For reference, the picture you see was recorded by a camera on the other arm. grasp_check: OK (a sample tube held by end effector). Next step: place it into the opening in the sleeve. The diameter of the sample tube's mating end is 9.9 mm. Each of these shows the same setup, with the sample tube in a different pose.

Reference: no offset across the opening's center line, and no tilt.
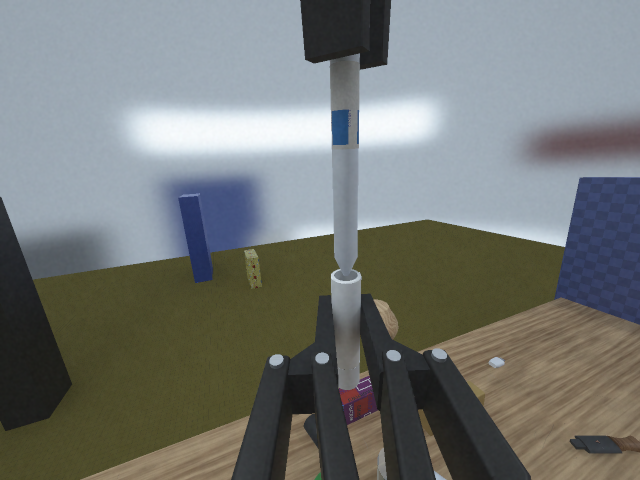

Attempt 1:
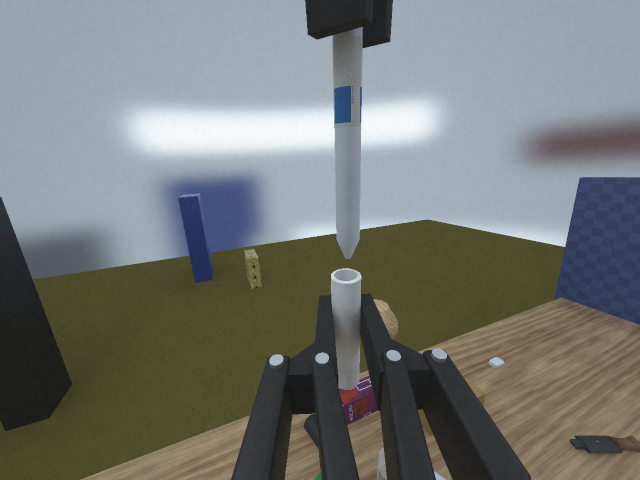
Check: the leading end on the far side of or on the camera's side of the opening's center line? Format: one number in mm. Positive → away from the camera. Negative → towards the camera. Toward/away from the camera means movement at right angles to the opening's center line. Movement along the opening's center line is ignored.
2
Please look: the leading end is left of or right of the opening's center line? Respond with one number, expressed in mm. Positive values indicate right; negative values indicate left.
1
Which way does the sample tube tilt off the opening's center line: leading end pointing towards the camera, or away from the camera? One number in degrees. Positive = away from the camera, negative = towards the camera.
0
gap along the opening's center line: 7 mm

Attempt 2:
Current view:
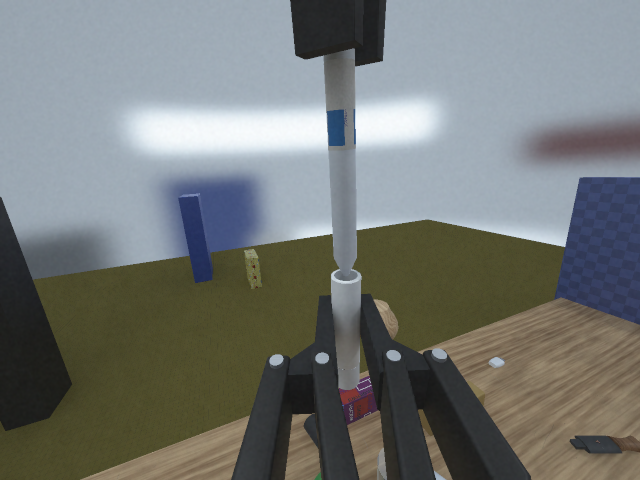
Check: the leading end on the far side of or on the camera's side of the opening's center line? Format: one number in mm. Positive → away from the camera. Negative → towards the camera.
0
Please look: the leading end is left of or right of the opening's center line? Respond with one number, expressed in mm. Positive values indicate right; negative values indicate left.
0
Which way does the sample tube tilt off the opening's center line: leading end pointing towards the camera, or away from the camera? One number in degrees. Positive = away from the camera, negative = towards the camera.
3
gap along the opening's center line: 0 mm
